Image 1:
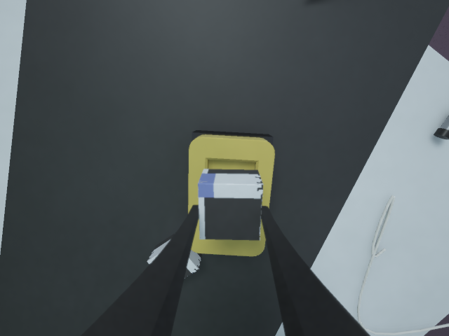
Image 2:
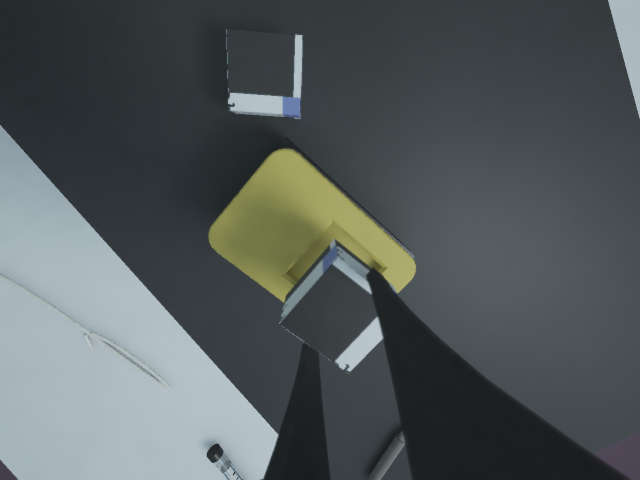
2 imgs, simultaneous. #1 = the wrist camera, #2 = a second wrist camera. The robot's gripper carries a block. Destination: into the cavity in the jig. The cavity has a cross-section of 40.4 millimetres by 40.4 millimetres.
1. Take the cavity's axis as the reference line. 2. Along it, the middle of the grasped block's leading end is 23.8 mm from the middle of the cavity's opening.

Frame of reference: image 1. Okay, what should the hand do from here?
Tilt the block's tail end 3 deg nearer to the camera, pivoting on its leading end. Twist it 2 deg clockwise, as seen from its tail end. Shift the block 1 mm further from the camera. Then push it straight in.
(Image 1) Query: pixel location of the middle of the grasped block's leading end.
(230,194)
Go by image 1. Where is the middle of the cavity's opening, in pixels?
(230,184)
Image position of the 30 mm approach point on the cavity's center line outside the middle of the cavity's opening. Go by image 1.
(230,197)
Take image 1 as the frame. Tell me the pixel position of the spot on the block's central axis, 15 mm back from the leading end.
(230,202)
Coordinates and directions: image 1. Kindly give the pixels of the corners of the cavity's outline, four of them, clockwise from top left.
(207,160), (256,162), (252,208), (206,205)
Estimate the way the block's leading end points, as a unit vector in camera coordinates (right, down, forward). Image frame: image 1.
[0.02, -0.30, 0.95]
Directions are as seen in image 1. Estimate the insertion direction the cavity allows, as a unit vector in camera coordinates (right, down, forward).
[0.02, -0.25, 0.97]
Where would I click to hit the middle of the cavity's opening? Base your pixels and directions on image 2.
(334,271)
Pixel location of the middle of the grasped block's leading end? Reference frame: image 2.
(339,290)
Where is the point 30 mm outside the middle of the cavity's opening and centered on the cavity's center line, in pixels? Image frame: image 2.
(339,294)
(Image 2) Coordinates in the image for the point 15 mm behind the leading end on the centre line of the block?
(341,303)
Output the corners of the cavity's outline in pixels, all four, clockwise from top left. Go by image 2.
(332,223), (383,268), (336,314), (285,274)
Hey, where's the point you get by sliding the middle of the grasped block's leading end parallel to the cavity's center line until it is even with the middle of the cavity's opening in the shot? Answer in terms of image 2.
(335,272)
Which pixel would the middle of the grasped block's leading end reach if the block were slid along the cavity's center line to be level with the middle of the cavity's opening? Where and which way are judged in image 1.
(230,184)
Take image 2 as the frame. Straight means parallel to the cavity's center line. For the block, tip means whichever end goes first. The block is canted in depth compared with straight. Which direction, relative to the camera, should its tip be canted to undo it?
Toward the camera
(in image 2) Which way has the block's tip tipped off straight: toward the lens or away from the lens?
Away from the lens, by 2°.
